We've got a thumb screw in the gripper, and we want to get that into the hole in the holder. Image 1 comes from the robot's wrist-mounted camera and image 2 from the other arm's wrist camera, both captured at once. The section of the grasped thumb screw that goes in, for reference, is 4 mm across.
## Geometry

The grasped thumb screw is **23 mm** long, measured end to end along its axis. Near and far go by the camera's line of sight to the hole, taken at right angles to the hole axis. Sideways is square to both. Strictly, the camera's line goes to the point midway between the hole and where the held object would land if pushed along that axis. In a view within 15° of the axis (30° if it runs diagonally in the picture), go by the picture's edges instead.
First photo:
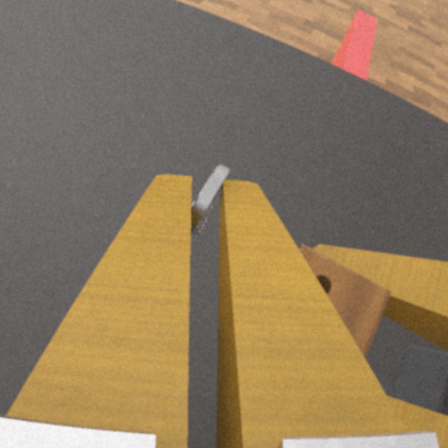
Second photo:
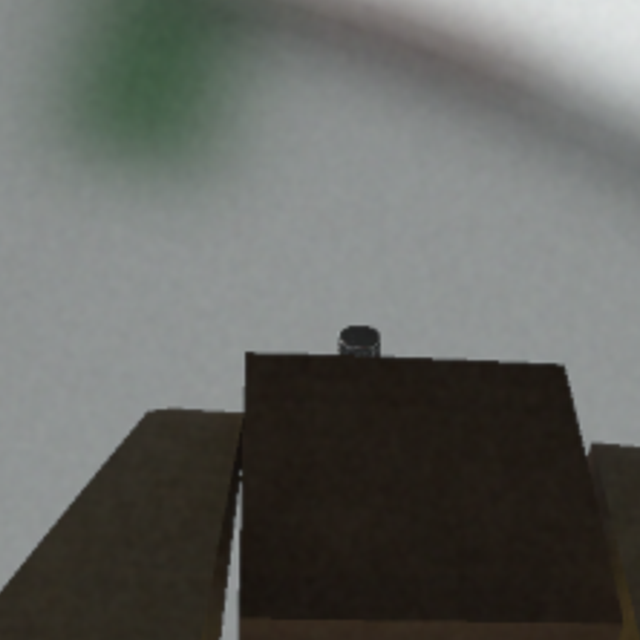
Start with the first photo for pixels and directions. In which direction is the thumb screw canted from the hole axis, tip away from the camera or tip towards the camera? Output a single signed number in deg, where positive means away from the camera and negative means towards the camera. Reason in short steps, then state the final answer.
Tip at x=192, y=228
20 mm back along its center line: x=207, y=194
If it were straight, that would be at x=200, y=183
The difference has a component of 6.4 px towards the camera
At about 4.87 px/mm, that's 6.4 / 4.87 = 1.3 mm
Its rear end leans asin(1.3 / 20) = 4° that way, so its tip points away from the camera
=> 4

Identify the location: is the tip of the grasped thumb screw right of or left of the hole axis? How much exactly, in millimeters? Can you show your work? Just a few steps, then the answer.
Tip at x=192, y=228, hole at x=321, y=284
Gap along the axis ≈ 0.4 mm
Pushed straight in, it lands at x=192, y=228
Its miss has a component of 141.6 px left
Scale that way ≈ 4.57 px/mm
Offset = 141.6 / 4.57 = 31.0 mm
=> 31.0 mm left
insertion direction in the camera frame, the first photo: [-0.11, 0.40, 0.91]
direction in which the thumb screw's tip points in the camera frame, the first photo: [-0.18, 0.29, 0.94]
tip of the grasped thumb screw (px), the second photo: x=359, y=335
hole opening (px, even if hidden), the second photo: x=341, y=591
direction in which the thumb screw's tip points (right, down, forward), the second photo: [0.03, -0.74, -0.68]
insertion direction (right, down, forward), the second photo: [0.11, -0.66, -0.75]
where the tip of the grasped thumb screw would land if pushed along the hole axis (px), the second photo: x=359, y=332
